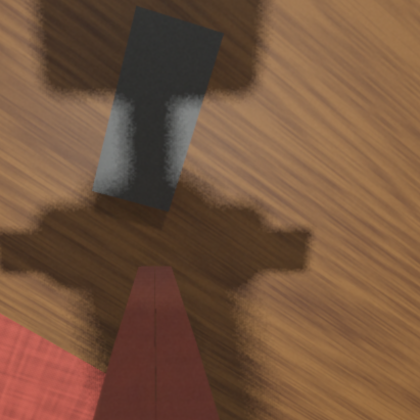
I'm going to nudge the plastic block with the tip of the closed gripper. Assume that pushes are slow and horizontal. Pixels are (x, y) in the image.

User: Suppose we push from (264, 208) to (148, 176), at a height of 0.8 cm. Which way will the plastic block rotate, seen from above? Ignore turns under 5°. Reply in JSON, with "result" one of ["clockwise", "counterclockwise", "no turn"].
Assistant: {"result": "clockwise"}

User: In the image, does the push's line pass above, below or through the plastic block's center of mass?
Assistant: Below it

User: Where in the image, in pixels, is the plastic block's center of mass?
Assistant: (153, 115)
